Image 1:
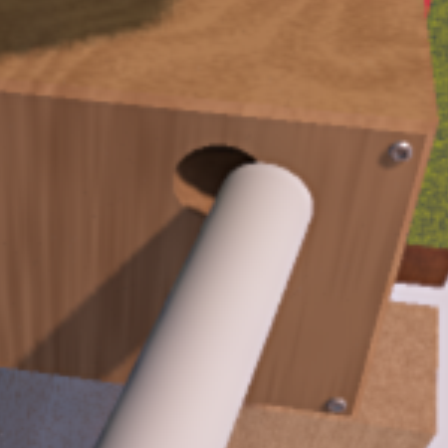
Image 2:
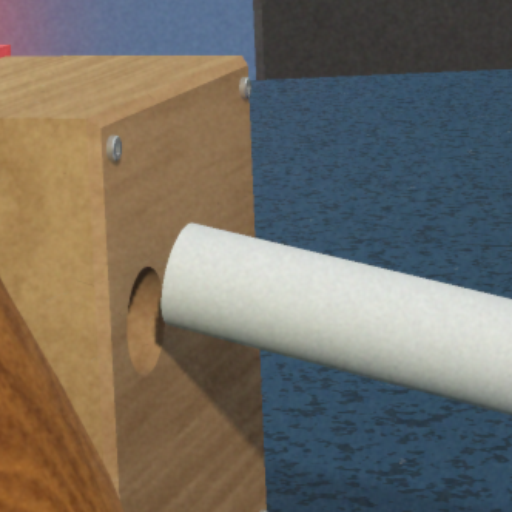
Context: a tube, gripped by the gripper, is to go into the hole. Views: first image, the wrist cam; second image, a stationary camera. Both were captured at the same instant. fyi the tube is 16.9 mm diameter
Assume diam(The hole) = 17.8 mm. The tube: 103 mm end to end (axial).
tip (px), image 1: [265, 202]
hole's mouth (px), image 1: [219, 183]
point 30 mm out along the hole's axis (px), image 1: [204, 290]
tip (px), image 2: [181, 274]
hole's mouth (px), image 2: [146, 320]
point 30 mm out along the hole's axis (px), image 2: [325, 331]
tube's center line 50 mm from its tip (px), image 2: [490, 351]
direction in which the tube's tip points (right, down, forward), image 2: [-0.90, -0.19, 0.40]
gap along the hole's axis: 0.0073 m
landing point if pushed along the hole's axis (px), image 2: [138, 272]
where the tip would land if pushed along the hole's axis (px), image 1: [267, 178]

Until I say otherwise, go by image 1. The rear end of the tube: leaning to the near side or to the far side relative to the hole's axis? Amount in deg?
near side, 1 deg

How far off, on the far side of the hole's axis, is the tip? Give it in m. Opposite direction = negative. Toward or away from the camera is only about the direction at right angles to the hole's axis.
-0.0022

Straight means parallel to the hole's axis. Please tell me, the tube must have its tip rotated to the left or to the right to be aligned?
To the left.

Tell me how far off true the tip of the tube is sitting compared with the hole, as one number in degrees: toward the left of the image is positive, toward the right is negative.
-11°
